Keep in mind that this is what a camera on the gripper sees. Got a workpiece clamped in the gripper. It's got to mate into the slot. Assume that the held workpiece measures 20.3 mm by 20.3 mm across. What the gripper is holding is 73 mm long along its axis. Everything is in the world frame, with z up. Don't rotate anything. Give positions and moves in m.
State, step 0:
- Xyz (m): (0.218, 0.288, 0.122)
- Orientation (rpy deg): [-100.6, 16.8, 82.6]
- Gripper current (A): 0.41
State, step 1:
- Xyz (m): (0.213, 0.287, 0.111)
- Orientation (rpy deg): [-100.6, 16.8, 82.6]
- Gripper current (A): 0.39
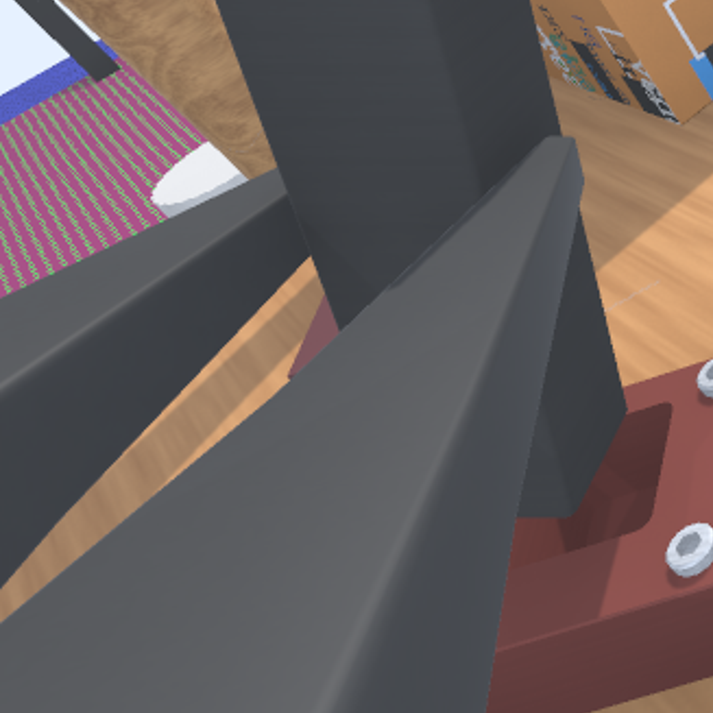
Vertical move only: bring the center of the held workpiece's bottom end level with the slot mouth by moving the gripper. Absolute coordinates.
(0.213, 0.287, 0.098)
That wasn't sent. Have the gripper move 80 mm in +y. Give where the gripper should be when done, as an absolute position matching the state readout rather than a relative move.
(0.213, 0.367, 0.111)
